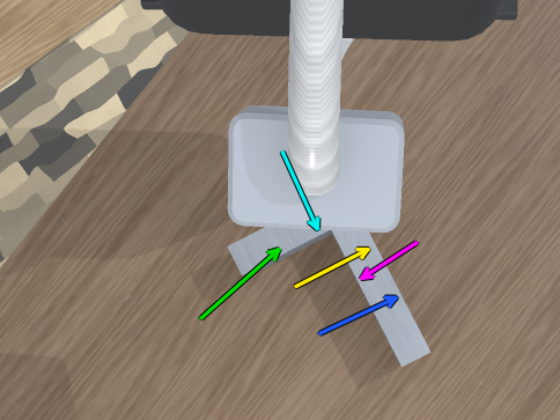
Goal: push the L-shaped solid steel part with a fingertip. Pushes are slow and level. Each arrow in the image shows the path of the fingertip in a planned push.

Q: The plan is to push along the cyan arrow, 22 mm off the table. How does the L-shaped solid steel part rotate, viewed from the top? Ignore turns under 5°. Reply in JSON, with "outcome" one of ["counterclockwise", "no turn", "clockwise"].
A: {"outcome": "no turn"}
